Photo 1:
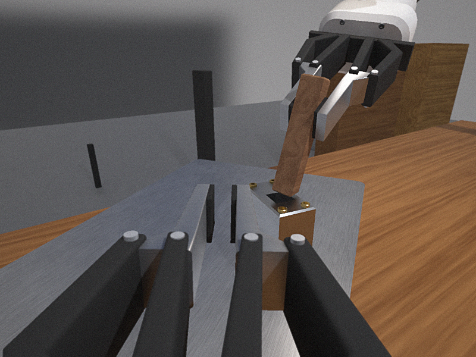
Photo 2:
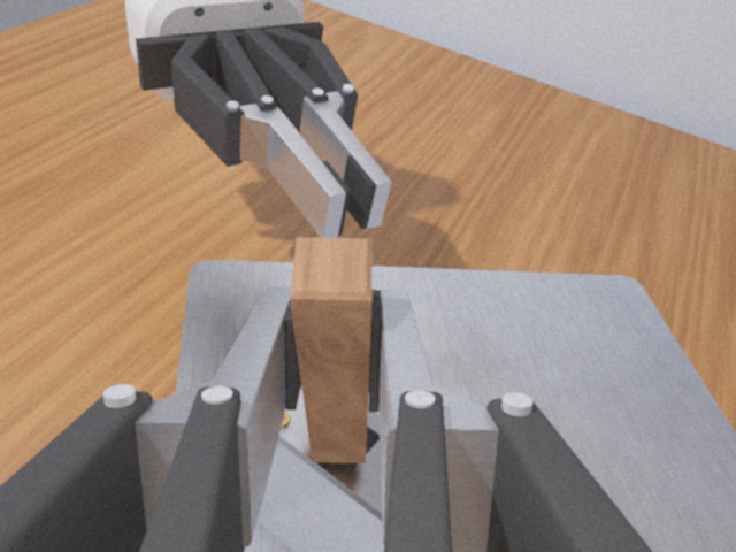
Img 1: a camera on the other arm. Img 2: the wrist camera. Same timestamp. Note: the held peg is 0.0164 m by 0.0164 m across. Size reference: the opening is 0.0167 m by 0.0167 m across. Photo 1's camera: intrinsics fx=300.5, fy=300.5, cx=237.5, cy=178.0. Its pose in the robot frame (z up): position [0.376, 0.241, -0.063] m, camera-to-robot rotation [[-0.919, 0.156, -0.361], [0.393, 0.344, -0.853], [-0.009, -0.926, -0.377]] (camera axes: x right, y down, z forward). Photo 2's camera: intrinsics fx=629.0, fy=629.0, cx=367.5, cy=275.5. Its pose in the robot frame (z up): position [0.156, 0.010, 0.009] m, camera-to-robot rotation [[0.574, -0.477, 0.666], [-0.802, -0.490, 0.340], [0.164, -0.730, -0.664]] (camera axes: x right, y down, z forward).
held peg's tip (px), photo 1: (285, 191)
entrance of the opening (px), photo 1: (280, 197)
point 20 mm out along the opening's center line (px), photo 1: (281, 173)
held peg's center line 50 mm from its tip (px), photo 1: (302, 128)
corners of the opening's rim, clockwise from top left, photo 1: (265, 194), (283, 191), (295, 199), (276, 203)
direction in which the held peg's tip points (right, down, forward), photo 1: [-0.20, 0.93, 0.31]
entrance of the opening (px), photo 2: (346, 438)
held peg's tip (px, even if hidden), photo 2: (339, 438)
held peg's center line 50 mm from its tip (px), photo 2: (336, 357)
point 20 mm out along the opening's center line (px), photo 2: (356, 401)
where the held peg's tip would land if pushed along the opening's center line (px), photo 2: (338, 445)
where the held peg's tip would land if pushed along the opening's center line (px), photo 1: (284, 196)
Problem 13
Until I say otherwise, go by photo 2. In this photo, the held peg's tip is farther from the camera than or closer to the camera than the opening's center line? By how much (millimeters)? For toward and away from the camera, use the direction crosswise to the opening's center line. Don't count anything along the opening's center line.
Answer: closer, 3.5 mm
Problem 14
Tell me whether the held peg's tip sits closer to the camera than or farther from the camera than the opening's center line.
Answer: closer
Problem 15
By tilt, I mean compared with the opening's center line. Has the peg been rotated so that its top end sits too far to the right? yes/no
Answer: no
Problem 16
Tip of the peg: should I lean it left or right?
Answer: Left.
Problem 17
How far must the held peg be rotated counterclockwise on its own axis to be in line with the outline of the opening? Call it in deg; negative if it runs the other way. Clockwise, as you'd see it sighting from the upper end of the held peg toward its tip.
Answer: -36
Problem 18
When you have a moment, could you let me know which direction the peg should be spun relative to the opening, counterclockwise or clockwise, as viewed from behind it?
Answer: Clockwise
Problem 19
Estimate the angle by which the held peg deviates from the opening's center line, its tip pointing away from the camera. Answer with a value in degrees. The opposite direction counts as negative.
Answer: 11
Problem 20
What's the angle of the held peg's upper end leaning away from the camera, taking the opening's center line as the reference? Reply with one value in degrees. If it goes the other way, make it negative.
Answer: -11
